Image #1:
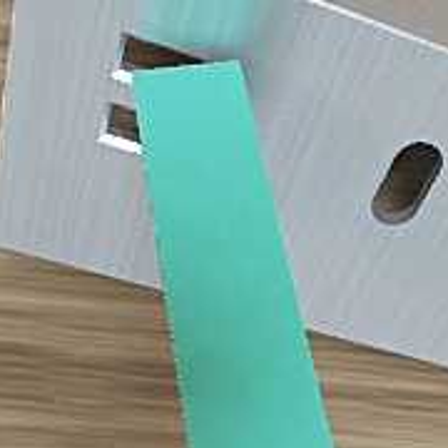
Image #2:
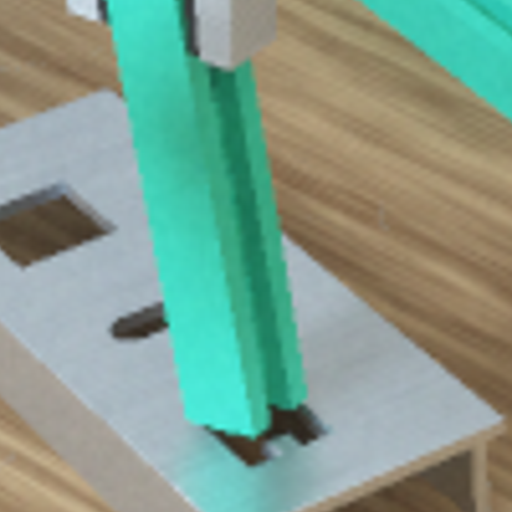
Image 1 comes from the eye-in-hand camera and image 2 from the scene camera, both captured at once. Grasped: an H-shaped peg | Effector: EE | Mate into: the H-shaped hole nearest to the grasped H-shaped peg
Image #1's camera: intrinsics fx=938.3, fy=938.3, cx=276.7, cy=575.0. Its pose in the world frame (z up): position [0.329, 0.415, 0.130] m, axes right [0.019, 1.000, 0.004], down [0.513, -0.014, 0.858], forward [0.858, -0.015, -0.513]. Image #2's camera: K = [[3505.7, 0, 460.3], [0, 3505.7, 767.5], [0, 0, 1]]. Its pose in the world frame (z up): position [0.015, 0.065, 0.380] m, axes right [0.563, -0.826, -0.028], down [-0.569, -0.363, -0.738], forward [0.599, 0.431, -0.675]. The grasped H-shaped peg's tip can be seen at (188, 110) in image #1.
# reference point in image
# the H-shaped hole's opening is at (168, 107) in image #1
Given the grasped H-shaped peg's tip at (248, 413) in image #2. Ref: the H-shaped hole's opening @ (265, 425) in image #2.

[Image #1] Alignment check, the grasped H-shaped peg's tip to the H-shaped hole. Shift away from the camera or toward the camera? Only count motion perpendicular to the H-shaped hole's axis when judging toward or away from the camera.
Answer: Away

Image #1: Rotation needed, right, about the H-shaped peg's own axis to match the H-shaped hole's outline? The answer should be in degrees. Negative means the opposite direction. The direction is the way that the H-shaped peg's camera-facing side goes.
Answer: +20

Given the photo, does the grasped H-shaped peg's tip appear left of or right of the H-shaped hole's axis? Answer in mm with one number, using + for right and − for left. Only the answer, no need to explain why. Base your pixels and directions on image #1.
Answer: +3

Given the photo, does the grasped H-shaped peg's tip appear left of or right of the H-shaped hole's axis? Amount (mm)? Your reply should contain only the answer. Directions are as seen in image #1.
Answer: Right, 3 mm

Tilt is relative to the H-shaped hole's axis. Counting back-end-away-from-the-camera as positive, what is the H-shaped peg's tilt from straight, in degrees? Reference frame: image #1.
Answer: 2 degrees

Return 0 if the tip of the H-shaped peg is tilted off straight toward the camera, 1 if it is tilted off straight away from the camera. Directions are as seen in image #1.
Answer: 0
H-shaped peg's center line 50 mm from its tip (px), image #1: (237, 360)
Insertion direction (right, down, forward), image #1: [0.00, -0.86, 0.51]
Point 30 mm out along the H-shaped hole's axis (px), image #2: (254, 290)
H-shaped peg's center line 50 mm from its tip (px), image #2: (203, 163)
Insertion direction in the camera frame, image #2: [0.03, 0.74, 0.67]
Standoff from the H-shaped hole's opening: 2 mm
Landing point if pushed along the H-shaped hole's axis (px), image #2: (248, 421)
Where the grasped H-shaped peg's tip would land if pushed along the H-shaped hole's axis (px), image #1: (188, 103)

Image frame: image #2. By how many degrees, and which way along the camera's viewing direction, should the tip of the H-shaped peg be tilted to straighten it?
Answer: 9° away from the camera

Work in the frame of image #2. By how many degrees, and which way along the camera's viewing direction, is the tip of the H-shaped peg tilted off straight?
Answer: 9° toward the camera

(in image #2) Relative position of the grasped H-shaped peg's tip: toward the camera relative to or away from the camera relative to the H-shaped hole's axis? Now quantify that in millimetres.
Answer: Away, 2 mm
